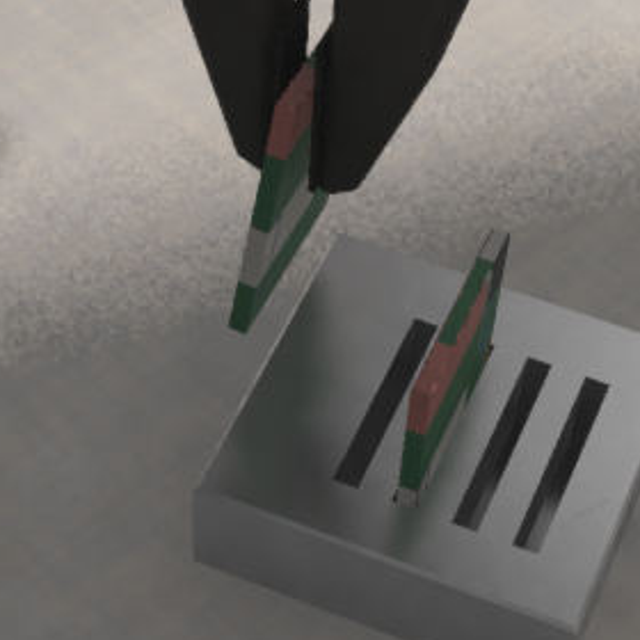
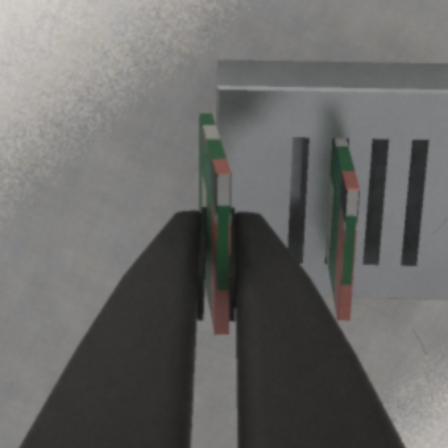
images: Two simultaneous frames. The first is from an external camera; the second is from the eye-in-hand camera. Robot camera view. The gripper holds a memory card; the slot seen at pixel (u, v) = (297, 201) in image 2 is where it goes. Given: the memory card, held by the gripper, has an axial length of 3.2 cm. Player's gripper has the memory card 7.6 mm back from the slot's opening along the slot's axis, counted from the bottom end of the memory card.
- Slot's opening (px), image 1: [386, 400]
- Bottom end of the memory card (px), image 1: [278, 264]
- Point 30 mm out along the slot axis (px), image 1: [408, 217]
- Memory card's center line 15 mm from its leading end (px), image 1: [301, 165]
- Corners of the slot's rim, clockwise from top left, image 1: [414, 317], [438, 326], [357, 488], [332, 479]
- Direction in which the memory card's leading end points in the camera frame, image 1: [-0.15, 0.64, 0.75]
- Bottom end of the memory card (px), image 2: [205, 182]
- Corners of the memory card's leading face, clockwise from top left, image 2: [199, 113], [211, 113], [210, 249], [198, 249]
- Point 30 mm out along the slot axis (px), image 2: [310, 291]
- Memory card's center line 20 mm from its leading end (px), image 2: [215, 225]
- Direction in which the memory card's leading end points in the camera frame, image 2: [-0.07, -0.25, 0.97]
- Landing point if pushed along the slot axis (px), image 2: [205, 163]
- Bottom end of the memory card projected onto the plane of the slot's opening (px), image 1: [276, 308]

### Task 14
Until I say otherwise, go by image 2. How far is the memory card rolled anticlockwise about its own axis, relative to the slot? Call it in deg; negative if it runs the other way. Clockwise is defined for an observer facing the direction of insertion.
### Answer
0

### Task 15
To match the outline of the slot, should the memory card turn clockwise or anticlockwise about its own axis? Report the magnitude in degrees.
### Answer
0°

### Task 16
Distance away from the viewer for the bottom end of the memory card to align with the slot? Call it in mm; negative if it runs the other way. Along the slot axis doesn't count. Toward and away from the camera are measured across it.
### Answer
8

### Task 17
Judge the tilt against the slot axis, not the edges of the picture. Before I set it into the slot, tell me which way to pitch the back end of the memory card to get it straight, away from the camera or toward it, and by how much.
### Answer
Away from the camera by 7°

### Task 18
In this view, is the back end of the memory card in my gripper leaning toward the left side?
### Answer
No

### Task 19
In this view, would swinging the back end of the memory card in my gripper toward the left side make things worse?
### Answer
No
